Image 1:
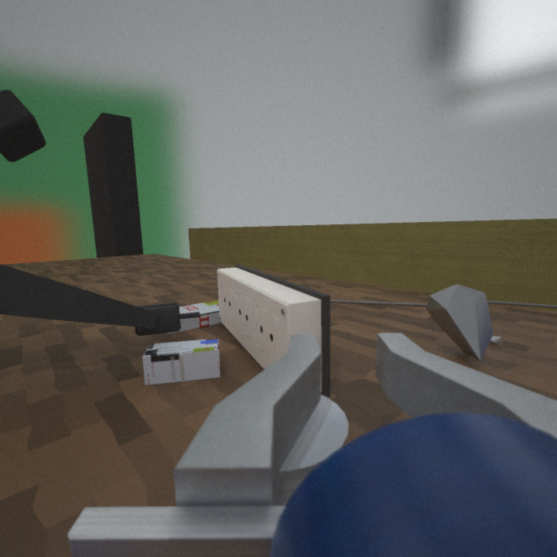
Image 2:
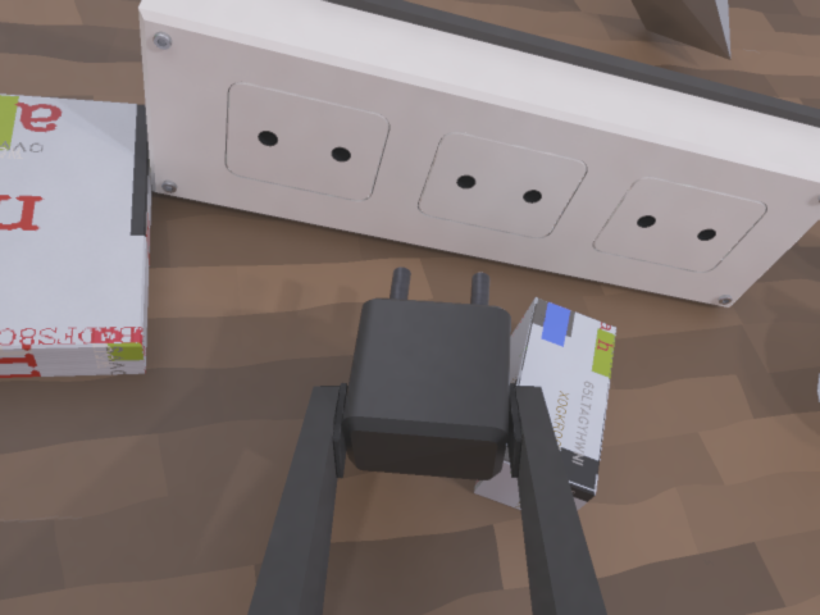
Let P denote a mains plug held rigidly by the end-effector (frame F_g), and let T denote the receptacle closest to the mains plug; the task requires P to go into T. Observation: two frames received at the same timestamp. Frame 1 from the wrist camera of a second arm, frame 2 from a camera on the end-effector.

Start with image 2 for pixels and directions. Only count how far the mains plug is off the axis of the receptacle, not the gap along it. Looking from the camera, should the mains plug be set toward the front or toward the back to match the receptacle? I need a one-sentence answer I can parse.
It should be set toward the back.

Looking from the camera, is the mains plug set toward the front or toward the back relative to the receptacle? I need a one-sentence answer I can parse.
It is set toward the front.

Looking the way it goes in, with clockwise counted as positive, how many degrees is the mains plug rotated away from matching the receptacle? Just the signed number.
-14

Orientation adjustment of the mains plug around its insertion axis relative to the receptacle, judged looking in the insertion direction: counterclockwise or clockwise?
clockwise

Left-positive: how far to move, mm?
-14.6 mm

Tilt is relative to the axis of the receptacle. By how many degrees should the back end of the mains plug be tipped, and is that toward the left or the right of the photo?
2°, toward the right.
